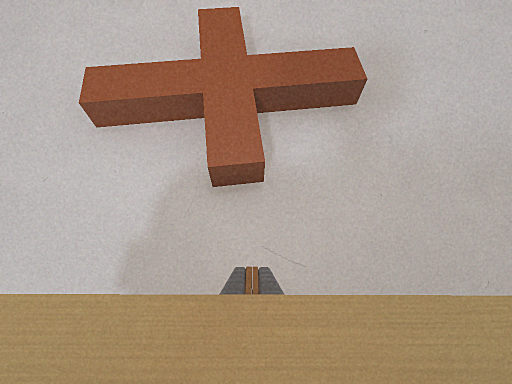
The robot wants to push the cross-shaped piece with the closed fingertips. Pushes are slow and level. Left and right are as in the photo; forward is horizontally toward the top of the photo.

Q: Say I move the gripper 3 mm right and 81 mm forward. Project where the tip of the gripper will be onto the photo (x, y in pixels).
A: (259, 118)

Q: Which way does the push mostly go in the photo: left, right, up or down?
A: up

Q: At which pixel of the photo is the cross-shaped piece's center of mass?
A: (227, 86)

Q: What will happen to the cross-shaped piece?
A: It slides, and turns counterclockwise by about 10° (seen from above).

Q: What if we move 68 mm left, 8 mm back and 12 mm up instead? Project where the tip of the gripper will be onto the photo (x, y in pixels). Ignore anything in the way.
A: (50, 294)

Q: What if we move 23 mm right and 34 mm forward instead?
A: (303, 200)
